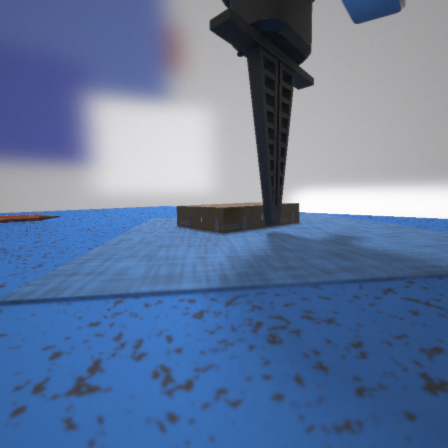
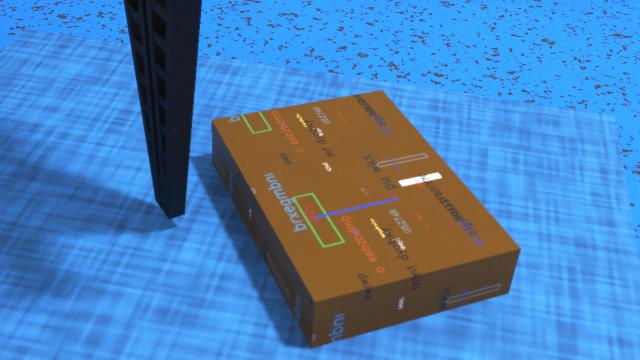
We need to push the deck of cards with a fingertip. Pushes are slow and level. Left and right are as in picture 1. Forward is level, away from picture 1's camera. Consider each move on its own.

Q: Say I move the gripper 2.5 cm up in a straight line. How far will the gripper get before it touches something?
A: All the way

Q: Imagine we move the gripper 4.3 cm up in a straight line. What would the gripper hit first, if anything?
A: Nothing

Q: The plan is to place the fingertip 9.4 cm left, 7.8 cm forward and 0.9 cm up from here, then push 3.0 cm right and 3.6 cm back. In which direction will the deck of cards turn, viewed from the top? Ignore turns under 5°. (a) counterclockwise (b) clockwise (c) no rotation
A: a

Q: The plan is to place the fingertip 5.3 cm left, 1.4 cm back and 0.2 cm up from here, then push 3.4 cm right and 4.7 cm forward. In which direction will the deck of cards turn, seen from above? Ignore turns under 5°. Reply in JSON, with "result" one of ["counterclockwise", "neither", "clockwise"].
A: {"result": "counterclockwise"}

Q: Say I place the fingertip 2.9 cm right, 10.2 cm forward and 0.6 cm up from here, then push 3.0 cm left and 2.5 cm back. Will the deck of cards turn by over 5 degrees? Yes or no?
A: No
